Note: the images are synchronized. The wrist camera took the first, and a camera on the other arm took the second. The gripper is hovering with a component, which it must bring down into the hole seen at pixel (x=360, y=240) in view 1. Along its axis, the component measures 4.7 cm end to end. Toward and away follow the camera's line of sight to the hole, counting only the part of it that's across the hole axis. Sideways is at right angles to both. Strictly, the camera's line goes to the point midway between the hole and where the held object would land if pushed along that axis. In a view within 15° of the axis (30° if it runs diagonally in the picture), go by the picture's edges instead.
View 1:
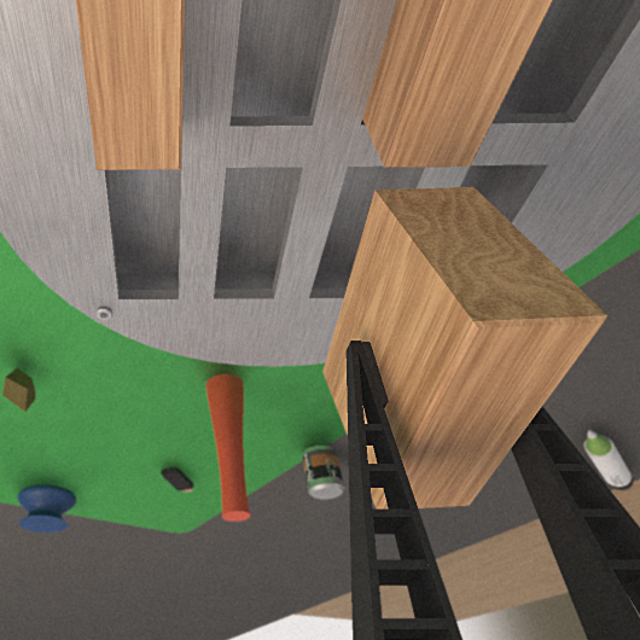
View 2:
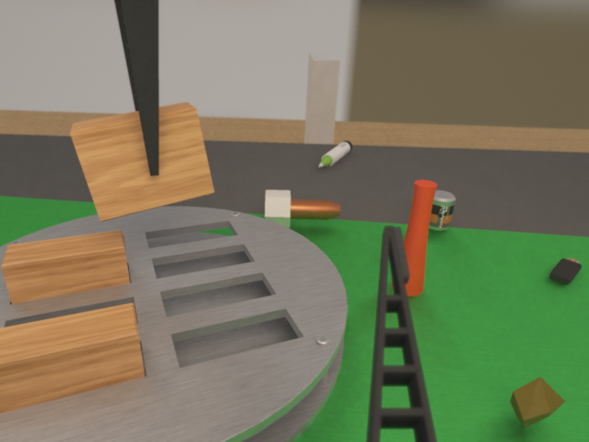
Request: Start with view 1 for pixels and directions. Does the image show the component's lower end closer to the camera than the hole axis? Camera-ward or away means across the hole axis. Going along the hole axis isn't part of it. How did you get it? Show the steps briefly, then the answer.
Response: View 1: leading end at (386, 290), hole at (360, 240)
View 2: leading end at (157, 200), hole at (203, 260)
Let g be the gap along the axis, d the offset away from view 1's camera, and s the offset to the right in view 1
s ≈ 2.3 mm
In view 1 it looks 14.8 mm out along the axis: 0.71 g + 0.71 d - 0.01 s = 14.8
In view 2 it looks -22.9 mm across the axis (right is positive): 0.77 d - 0.64 s = -22.9
Solving: g = 48.7 mm, d = -27.8 mm
So: Yes
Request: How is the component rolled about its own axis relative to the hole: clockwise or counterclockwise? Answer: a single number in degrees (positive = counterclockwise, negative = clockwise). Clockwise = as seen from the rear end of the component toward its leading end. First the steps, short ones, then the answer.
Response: Across its leading end, its midline runs from (347, 291) to (425, 288)
Matched to the hole, that would run from (347, 292) to (425, 288)
So it's rolled about 1° clockwise
So: -1
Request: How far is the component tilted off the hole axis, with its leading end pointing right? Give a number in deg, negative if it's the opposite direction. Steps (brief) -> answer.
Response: Leading end at (386, 290)
30 mm back along its center line: (436, 372)
If it were straight, that would be at (420, 384)
The difference has a component of 18.3 px right
At about 4.83 px/mm, that's 18.3 / 4.83 = 3.8 mm
Its rear end leans asin(3.8 / 30) = 7° that way, so its leading end points left
So: -7
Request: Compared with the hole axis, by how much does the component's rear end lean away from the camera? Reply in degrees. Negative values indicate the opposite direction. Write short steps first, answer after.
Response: If it were straight, the component would be seen about 50° from end-on
It's seen about 45° from end-on
Its rear end leans 50 - 45 = 5° closer to the camera, so its leading end points farther from the camera
So: -5
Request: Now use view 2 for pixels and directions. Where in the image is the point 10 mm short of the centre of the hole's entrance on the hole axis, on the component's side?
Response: (202, 246)
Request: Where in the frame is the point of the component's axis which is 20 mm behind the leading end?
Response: (147, 166)
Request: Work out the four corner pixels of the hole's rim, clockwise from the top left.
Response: (151, 258), (243, 243), (255, 261), (156, 278)
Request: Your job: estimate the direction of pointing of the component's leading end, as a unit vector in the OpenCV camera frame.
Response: [0.12, 0.89, 0.43]
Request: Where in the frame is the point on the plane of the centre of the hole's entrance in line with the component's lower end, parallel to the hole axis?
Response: (165, 276)
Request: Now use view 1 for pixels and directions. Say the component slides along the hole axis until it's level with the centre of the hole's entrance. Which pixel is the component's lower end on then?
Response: (346, 180)
